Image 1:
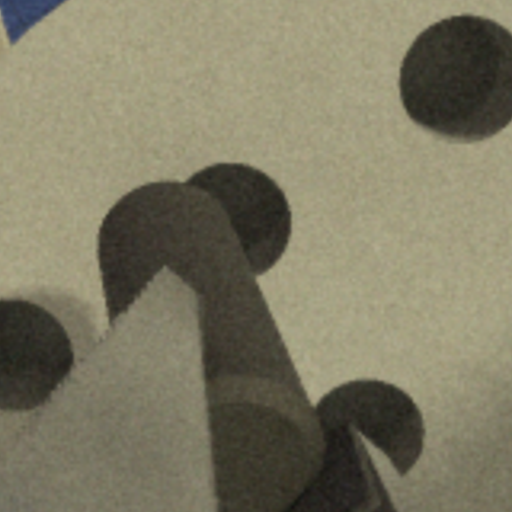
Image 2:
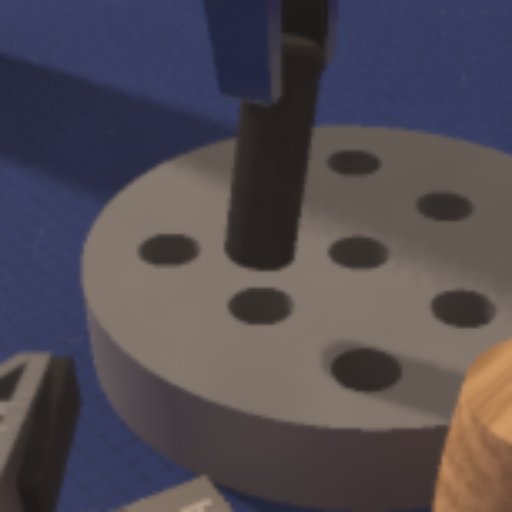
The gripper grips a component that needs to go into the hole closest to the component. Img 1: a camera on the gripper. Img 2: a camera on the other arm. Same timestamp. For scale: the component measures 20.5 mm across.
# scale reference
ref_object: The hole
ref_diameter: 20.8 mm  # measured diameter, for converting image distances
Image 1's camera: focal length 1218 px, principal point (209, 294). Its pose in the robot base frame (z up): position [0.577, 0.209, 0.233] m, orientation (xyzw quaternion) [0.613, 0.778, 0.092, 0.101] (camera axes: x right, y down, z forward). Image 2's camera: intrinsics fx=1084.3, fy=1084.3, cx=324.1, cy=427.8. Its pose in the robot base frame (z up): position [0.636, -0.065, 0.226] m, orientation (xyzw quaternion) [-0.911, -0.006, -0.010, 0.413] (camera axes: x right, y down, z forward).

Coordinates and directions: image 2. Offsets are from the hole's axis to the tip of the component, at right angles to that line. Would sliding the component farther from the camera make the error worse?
No
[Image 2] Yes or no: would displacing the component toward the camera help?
No
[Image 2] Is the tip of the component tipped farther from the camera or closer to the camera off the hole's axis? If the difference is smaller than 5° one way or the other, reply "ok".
Closer
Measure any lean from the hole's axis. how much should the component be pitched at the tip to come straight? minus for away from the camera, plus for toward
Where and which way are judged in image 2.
-13°
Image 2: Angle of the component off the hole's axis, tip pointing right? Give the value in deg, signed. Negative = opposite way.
-8
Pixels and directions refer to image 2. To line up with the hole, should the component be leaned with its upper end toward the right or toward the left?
Its upper end should be leaned toward the left.
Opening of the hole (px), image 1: (230, 223)
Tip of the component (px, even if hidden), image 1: (164, 240)
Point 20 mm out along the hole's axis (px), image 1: (226, 251)
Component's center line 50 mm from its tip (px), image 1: (216, 411)
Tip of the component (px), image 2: (258, 260)
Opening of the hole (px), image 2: (261, 305)
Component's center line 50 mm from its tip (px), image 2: (281, 85)
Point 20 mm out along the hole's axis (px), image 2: (260, 250)
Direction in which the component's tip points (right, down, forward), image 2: [-0.15, 0.87, 0.46]
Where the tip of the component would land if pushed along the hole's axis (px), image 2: (259, 323)
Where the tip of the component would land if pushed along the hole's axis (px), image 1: (174, 210)
